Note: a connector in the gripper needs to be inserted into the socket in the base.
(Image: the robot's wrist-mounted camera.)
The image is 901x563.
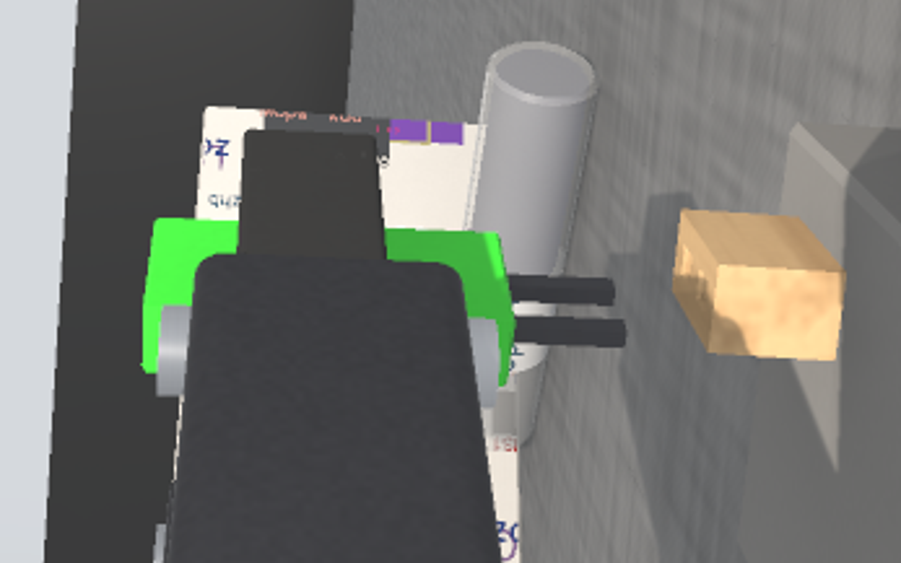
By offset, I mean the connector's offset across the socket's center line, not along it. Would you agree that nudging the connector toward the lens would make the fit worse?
Yes
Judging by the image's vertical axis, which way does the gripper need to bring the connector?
Up
